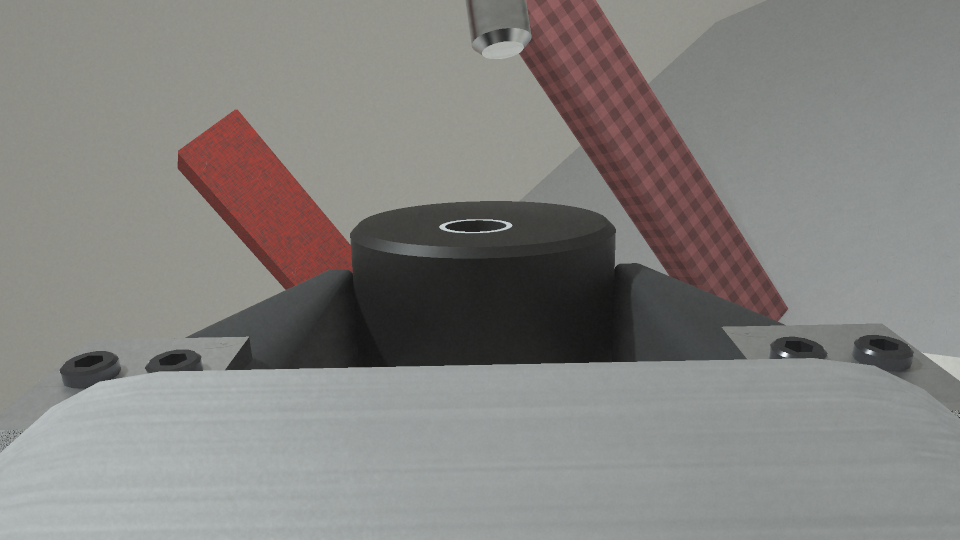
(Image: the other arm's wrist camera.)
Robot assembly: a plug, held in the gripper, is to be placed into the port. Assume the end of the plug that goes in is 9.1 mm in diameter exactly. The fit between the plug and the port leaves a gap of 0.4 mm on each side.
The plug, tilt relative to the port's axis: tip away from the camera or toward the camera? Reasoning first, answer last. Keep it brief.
If it were straight, the plug would be seen about 93° from end-on
It's seen about 112° from end-on
Its tail end leans 112 - 93 = 19° away from the camera, so its tip points toward the camera
Answer: toward
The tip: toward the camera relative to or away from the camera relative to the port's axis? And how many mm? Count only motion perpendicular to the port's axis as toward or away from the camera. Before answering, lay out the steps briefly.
Tip at (502, 50), port at (475, 226)
Gap along the axis ≈ 26.6 mm
Pushed straight in, it lands at (504, 224)
Its miss has a component of 0.9 px away from the camera
Scale that way ≈ 1.18 px/mm
Offset = 0.9 / 1.18 = 0.8 mm
Answer: away, 0.8 mm
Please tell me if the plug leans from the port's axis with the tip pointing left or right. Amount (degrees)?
right, 7°
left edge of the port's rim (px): (445, 226)
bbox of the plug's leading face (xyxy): [482, 41, 523, 59]
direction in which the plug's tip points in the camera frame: [0.14, 0.99, -0.08]
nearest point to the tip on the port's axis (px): (472, 50)
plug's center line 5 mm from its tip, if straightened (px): (502, 15)
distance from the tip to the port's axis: 4.7 mm
